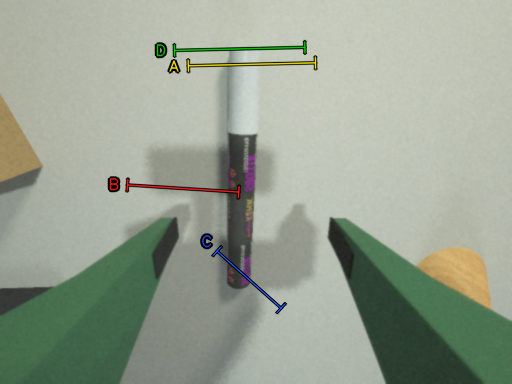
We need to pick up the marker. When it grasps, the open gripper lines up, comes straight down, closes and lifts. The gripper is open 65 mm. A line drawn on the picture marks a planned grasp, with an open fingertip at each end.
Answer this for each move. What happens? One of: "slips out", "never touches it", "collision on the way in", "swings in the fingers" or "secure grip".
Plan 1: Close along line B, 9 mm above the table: collision on the way in
